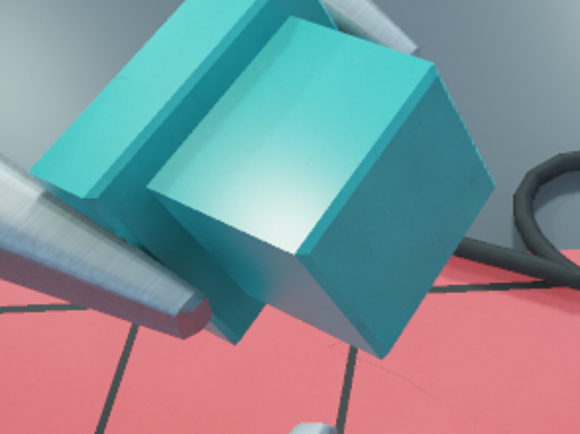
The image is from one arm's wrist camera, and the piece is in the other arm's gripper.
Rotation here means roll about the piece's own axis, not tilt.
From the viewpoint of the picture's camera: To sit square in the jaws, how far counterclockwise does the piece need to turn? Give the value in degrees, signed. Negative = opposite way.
-8
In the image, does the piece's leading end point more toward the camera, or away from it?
toward
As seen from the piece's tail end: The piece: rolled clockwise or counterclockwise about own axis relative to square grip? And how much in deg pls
clockwise, 8°
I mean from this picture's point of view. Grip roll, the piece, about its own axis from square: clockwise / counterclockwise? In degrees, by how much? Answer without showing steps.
counterclockwise, 8°
